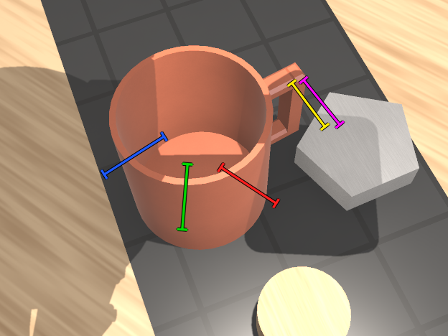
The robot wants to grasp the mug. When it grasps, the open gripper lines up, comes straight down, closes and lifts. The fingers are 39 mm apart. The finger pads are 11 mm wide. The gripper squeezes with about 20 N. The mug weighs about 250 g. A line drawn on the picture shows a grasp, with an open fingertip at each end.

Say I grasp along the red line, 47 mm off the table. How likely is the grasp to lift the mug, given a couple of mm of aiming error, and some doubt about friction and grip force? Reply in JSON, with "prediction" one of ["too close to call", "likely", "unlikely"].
{"prediction": "likely"}
